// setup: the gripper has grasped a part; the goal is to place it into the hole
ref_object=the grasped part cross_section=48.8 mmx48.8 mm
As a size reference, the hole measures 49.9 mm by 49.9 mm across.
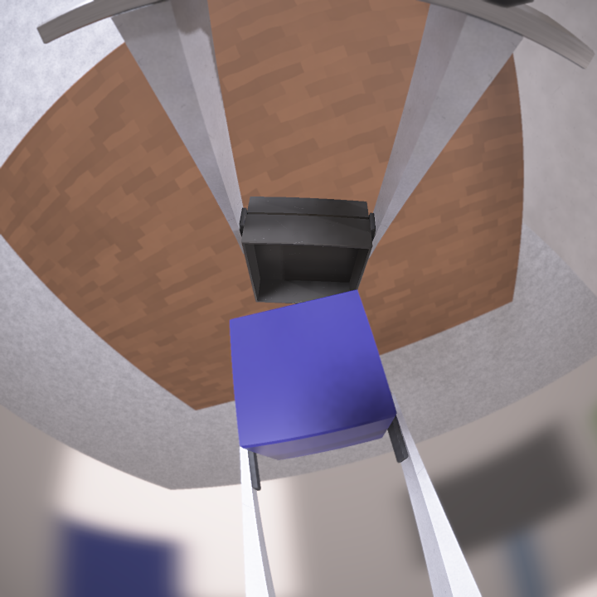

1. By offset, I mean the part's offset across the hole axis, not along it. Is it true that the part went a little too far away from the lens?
Yes
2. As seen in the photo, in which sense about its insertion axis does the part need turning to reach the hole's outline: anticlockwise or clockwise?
clockwise
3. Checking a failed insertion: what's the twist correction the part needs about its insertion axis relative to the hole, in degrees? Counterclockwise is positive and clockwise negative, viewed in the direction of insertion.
-10°
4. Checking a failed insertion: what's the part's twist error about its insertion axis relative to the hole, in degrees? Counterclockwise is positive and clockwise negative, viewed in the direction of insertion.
10°
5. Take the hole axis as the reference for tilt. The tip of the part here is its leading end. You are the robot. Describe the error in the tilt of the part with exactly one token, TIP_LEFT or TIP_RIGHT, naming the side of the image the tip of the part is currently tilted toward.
TIP_LEFT
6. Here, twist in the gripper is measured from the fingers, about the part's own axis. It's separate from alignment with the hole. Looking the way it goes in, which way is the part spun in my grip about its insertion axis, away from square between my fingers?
Counterclockwise
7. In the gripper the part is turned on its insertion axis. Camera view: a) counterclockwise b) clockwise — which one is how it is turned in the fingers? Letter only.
a
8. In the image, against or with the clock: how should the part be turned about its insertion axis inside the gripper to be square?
with the clock
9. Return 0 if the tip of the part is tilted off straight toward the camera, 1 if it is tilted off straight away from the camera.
1
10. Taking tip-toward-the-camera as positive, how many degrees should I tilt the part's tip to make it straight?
8 degrees
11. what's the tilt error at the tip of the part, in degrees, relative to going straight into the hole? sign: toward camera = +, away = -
-8°
